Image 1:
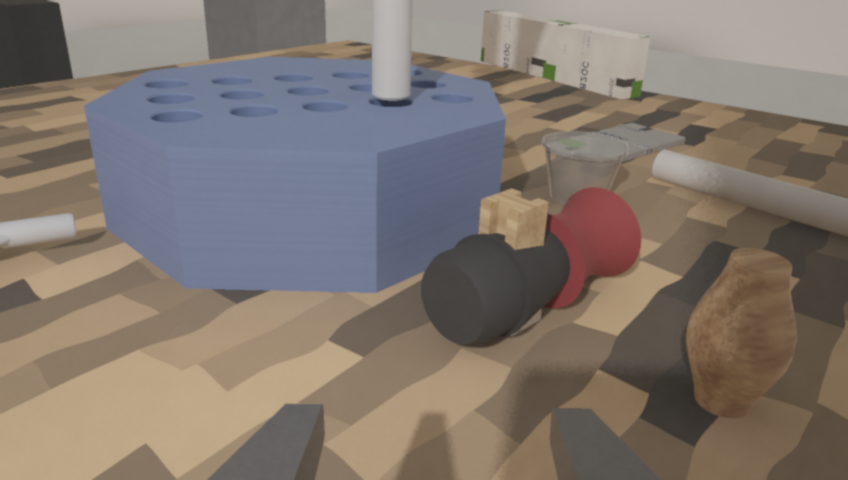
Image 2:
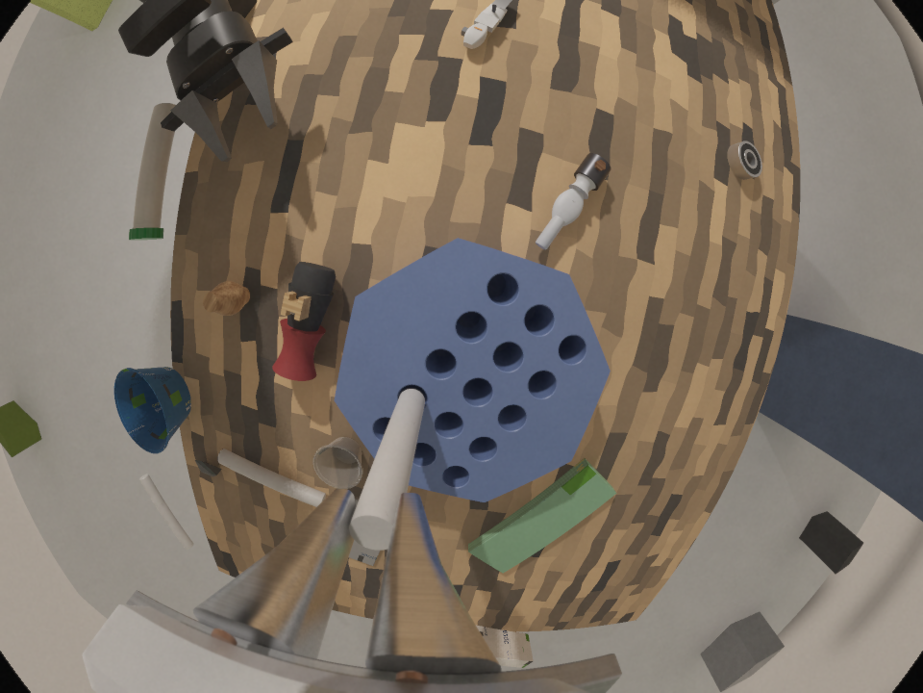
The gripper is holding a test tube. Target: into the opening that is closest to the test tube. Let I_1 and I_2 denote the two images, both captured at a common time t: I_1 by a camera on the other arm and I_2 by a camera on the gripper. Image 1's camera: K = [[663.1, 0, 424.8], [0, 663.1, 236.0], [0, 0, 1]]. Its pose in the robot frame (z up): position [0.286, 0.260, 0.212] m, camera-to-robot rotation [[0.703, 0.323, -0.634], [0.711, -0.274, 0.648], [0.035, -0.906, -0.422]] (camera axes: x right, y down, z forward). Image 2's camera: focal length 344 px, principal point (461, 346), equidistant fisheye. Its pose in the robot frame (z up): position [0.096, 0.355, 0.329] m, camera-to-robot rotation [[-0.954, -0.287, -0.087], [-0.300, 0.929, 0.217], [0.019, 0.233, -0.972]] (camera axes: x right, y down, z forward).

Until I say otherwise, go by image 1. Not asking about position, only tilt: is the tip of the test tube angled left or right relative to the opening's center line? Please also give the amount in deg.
0°

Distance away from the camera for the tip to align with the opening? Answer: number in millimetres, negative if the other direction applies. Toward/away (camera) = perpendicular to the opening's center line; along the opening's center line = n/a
0
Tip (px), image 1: (391, 96)
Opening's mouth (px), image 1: (391, 101)
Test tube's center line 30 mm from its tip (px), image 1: (392, 14)
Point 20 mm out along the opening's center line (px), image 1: (391, 48)
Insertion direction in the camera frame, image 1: [-0.04, 0.91, 0.42]
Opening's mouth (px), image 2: (412, 399)
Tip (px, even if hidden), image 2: (412, 400)
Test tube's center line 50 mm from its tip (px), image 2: (398, 445)
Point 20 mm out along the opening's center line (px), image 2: (408, 413)
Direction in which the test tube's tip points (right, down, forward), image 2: [-0.02, -0.23, 0.97]
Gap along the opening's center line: 2 mm
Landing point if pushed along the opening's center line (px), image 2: (412, 399)
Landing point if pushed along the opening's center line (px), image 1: (391, 101)

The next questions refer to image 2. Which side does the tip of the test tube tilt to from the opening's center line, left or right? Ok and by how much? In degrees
0°
